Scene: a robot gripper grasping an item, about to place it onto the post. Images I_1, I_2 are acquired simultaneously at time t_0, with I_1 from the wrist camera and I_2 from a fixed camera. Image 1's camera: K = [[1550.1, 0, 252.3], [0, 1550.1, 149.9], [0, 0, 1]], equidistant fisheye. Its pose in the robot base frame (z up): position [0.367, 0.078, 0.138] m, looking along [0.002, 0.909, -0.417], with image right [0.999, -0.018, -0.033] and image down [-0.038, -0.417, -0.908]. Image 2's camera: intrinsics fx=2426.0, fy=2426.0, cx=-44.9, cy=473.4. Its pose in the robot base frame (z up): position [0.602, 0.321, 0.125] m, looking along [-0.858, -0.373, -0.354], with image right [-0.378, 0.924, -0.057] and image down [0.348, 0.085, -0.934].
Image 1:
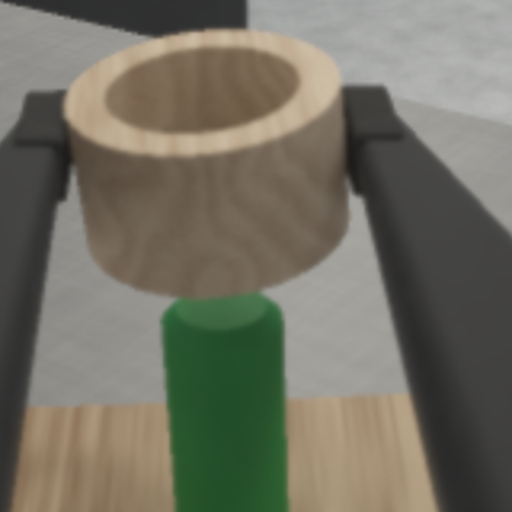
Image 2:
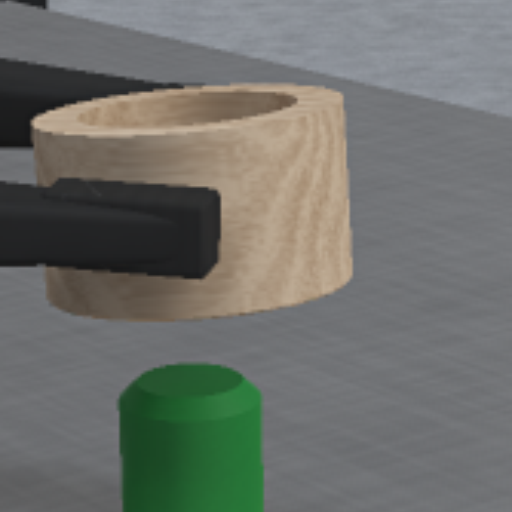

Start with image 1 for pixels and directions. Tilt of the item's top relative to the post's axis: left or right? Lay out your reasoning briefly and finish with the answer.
Bottom at (218, 225)
10 mm back along its center line: (209, 154)
If it were straight, that would be at (214, 151)
The difference has a component of 4.9 px left
At about 8.33 px/mm, that's 4.9 / 8.33 = 0.6 mm
Its top leans asin(0.6 / 10) = 3° that way, so its bottom points right
Final answer: left

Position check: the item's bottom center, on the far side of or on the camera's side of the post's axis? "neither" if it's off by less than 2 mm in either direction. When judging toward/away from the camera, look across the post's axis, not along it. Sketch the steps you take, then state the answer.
Image 1: bottom at (218, 225), post at (221, 305)
Image 2: bottom at (198, 286), post at (189, 380)
Let g be the gap along the axis, d the offset away from image 1's camera, and s the offset to the right in image 1
s ≈ 0.1 mm
In image 1 it looks 9.9 mm out along the axis: 0.86 g + 0.51 d = 9.9
In image 2 it looks 1.2 mm across the axis (right is positive): 0.96 d - 0.28 s = 1.2
Solving: g = 10.8 mm, d = 1.3 mm
Final answer: neither

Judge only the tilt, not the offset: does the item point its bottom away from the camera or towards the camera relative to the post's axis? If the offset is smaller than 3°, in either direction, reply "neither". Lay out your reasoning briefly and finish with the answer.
If it were straight, the item would be seen about 63° from end-on
It's seen about 59° from end-on
Its top leans 63 - 59 = 4° towards the camera, so its bottom points away from the camera
Final answer: away

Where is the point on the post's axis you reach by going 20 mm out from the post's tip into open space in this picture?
(214, 161)

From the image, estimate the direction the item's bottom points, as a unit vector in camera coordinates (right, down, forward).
[0.09, 0.87, 0.48]

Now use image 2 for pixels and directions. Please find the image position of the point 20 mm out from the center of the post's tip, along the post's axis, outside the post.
(185, 200)

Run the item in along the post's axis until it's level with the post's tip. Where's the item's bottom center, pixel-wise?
(200, 380)

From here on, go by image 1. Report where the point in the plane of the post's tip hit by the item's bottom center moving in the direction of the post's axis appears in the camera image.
(221, 300)

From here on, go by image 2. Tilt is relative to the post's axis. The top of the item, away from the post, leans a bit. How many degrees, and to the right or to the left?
3° to the left
